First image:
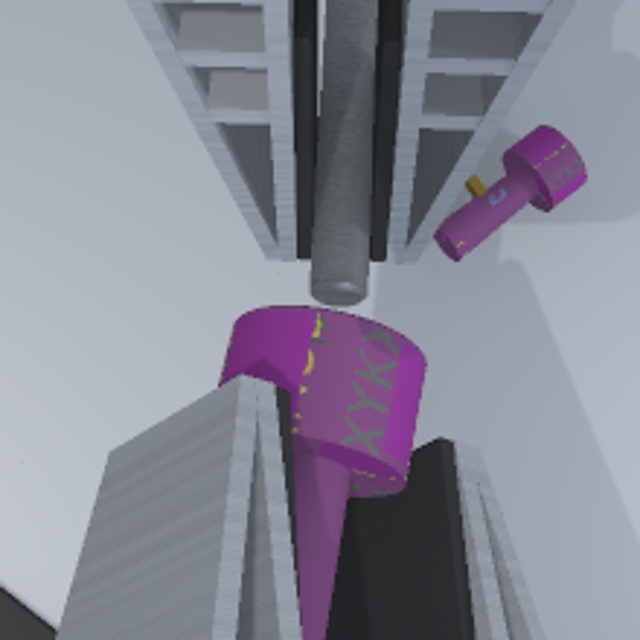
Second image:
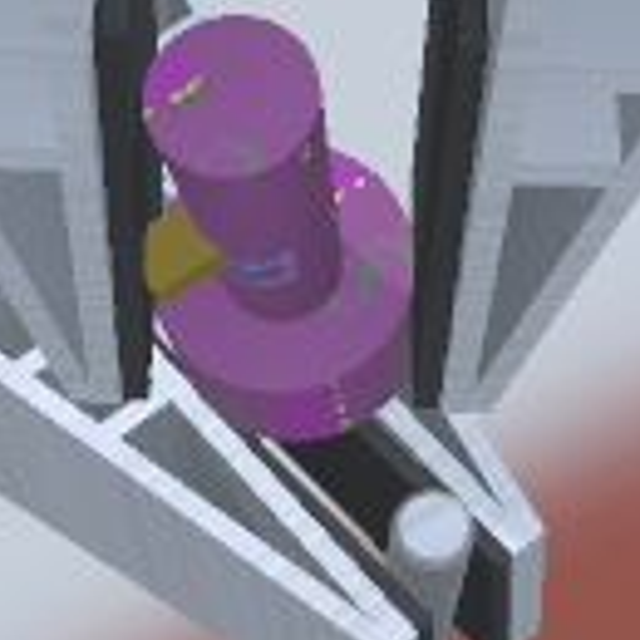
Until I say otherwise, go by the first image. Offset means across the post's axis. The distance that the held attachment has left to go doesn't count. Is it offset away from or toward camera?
Toward
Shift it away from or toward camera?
Away
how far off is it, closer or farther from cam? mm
closer, 14.3 mm
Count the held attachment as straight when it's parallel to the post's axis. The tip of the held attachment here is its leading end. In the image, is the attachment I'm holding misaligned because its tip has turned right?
Yes
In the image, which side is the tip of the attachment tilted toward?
Right
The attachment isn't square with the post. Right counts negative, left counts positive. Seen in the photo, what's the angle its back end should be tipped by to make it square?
-9°
